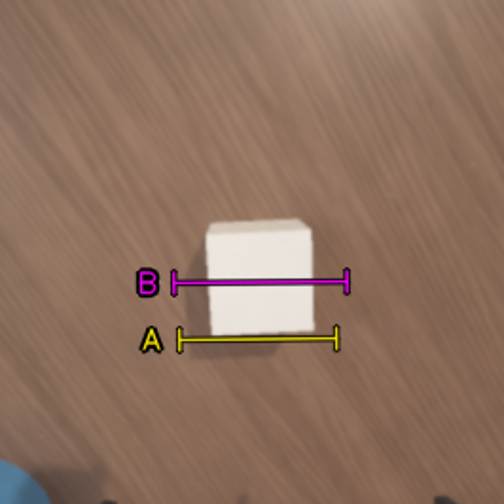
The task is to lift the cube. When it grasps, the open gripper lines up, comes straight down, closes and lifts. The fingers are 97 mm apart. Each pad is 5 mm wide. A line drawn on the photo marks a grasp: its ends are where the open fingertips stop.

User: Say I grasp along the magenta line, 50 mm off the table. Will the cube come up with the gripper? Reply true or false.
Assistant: true
